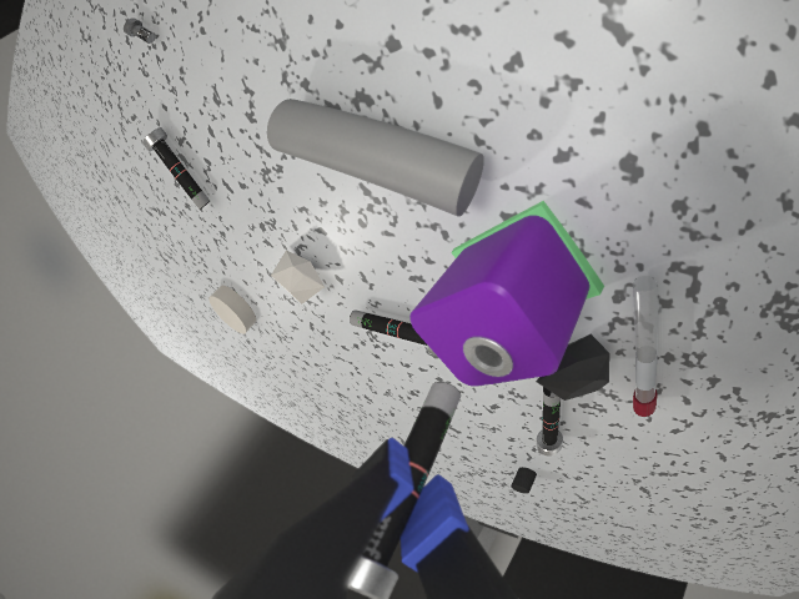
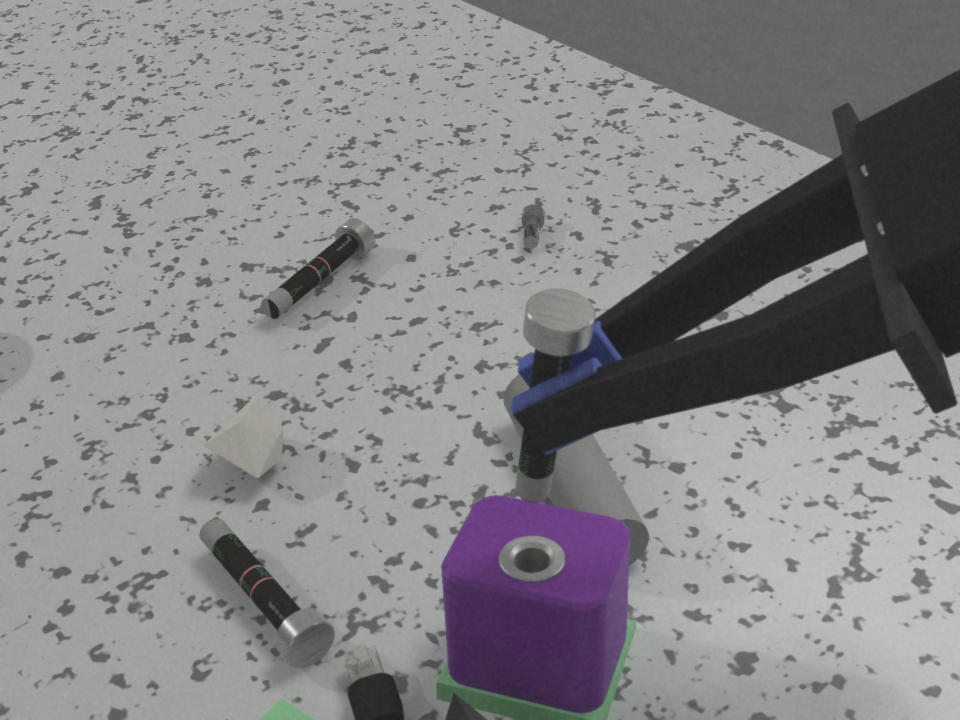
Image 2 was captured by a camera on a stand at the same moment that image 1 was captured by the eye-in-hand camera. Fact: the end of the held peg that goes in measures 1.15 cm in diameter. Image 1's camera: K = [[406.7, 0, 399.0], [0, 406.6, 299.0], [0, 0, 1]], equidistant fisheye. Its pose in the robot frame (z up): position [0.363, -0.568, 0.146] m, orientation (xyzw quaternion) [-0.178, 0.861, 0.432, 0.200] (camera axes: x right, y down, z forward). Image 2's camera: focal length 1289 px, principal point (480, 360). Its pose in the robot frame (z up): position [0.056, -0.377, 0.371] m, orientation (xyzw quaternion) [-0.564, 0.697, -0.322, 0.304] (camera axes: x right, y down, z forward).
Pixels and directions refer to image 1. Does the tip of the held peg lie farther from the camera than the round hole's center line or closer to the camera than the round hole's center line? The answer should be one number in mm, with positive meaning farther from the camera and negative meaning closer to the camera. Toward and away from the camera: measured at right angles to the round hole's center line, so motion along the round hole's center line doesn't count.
-2.0
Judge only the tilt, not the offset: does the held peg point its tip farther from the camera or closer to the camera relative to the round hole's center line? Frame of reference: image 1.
Farther
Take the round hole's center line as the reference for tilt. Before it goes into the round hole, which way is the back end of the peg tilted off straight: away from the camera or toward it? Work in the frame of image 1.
The back end is tilted 5° toward the camera.
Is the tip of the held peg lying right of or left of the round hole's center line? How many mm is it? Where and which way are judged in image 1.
Left, 6.4 mm
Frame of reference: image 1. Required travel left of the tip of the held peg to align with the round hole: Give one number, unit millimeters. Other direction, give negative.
-6.4
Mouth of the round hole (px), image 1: (486, 358)
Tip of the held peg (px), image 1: (446, 391)
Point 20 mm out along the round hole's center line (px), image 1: (463, 395)
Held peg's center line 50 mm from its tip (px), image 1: (390, 514)
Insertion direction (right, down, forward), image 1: [0.55, -0.62, 0.56]
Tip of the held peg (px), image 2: (532, 489)
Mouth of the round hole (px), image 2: (531, 557)
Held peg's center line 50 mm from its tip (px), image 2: (550, 376)
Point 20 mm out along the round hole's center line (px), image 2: (531, 511)
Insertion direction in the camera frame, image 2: [0.04, 0.83, 0.55]
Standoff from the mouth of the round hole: 23.6 mm
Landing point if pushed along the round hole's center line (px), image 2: (533, 543)
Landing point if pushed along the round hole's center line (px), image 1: (475, 347)
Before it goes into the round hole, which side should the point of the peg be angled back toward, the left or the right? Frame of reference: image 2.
It should be angled back toward the right.
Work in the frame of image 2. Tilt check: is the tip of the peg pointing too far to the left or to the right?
left
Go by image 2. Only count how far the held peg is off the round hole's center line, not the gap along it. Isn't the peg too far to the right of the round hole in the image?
Yes
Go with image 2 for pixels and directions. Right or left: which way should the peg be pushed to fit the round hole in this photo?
It should be pushed to the left.
